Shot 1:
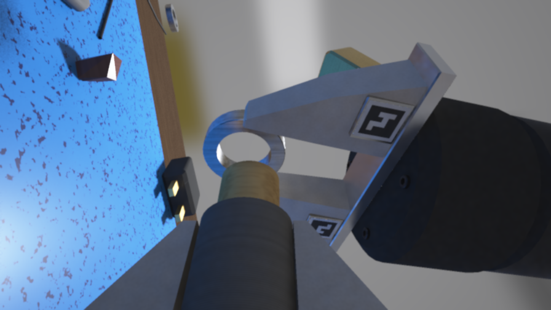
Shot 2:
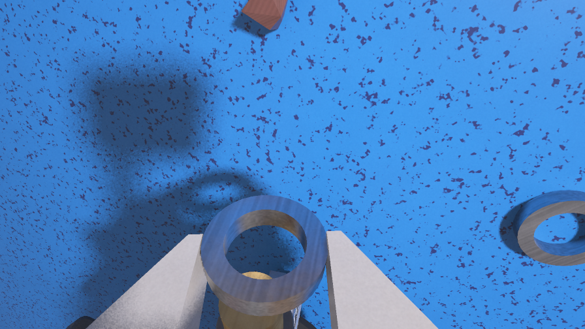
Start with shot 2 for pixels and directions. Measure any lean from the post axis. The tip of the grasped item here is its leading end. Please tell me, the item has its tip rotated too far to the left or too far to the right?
Too far to the left.

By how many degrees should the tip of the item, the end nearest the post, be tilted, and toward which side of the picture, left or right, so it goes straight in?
3° to the right

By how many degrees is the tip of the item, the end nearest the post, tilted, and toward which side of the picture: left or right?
3° to the left

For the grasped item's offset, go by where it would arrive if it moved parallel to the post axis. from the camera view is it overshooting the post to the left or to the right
to the right

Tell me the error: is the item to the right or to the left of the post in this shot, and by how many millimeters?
To the right, 6 millimeters

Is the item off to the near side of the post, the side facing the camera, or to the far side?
far
